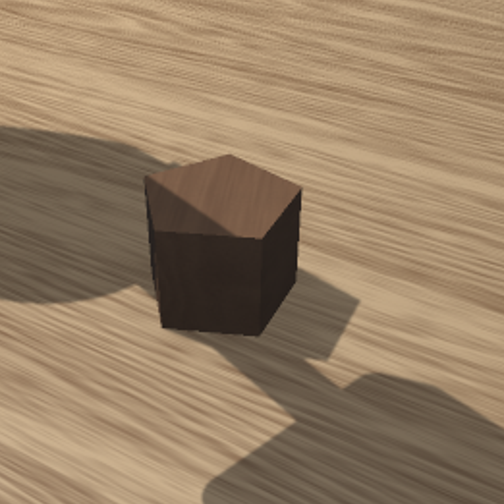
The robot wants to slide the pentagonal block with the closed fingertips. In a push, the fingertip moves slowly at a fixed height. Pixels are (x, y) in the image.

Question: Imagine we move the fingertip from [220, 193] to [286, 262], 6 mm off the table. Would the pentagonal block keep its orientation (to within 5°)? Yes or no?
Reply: No
